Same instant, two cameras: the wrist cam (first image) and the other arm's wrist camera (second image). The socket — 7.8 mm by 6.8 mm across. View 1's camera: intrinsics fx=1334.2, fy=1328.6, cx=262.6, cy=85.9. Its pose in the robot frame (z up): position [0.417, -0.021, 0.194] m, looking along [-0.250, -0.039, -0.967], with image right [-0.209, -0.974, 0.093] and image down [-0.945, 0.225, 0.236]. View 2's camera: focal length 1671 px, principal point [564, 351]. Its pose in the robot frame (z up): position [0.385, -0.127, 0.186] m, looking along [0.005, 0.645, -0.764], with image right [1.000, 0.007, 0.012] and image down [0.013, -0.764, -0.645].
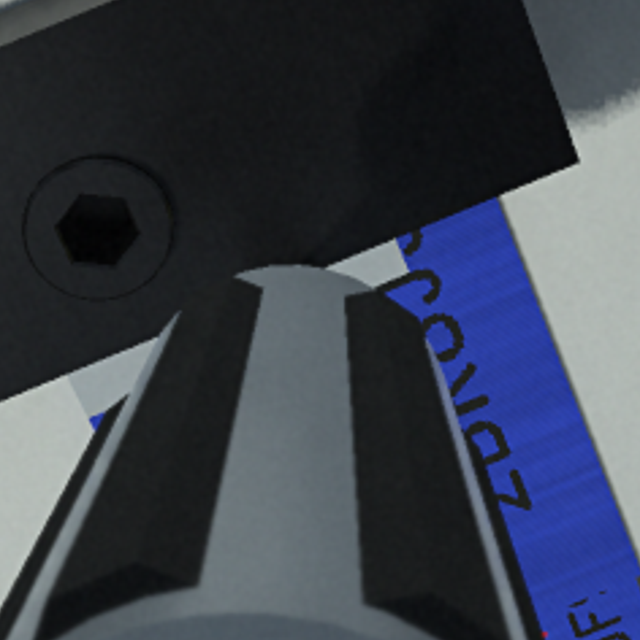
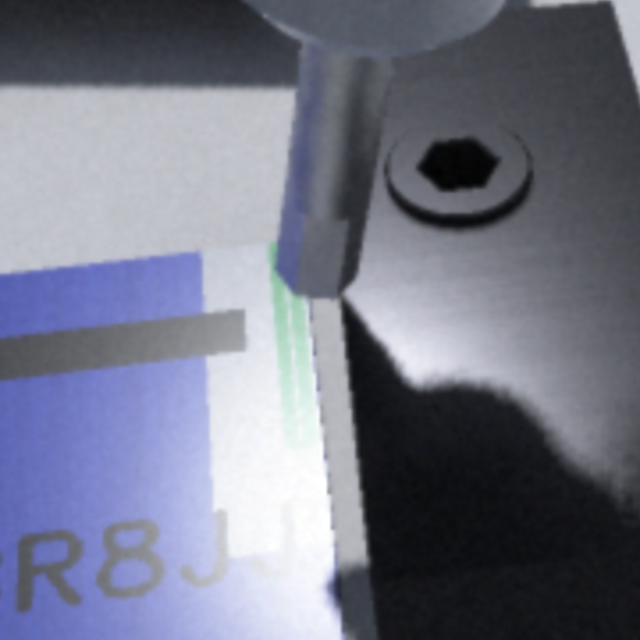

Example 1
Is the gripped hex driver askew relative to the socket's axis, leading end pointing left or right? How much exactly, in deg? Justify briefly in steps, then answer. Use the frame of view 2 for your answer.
Leading end at [315, 277]
20 mm back along its center line: [341, 98]
If it were straight, that would be at [290, 109]
The difference has a component of 51.5 px right
At about 12.32 px/mm, that's 51.5 / 12.32 = 4.2 mm
Its back end leans asin(4.2 / 20) = 12° that way, so its leading end points left
=> left, 12 degrees
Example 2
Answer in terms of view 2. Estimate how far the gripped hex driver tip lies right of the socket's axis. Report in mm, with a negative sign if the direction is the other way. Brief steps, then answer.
Leading end at [315, 277], socket at [458, 164]
Gap along the axis ≈ 2.1 mm
Pushed straight in, it lands at [317, 292]
Its miss has a component of 152.1 px left
Scale that way ≈ 10.6 px/mm
Offset = 152.1 / 10.6 = 14.3 mm
=> -14.3
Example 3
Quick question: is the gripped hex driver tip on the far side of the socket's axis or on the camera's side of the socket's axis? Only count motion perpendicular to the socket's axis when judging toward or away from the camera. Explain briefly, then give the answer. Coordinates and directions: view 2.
View 2: leading end at [315, 277], socket at [458, 164]
View 1: leading end at [301, 312], socket at [98, 232]
Let g be the gap along the axis, d the offset away from view 2's camera, and s the offset to the right in view 2
s ≈ -14.3 mm
In view 2 it looks -9.6 mm out along the axis: 0.73 g + 0.69 d + 0.04 s = -9.6
In view 1 it looks 20.0 mm across the axis (right is positive): -0.9 d - 0.44 s = 20.0
Solving: g = 2.0 mm, d = -15.2 mm
=> camera's side
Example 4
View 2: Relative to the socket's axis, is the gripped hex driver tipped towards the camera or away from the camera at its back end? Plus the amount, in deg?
away, 4 degrees
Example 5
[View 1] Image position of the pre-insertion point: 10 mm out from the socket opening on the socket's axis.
[95, 270]
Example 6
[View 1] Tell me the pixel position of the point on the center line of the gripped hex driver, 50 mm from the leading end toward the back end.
[285, 509]
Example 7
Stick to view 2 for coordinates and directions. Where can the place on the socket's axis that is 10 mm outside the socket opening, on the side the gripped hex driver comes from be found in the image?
[454, 86]
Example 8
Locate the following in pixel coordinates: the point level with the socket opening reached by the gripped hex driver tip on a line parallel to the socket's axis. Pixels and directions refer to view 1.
[298, 303]
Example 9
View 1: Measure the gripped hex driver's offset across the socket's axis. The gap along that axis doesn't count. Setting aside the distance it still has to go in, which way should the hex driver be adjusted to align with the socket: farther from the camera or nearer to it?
Nearer
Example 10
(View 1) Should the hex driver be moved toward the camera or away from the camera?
toward the camera
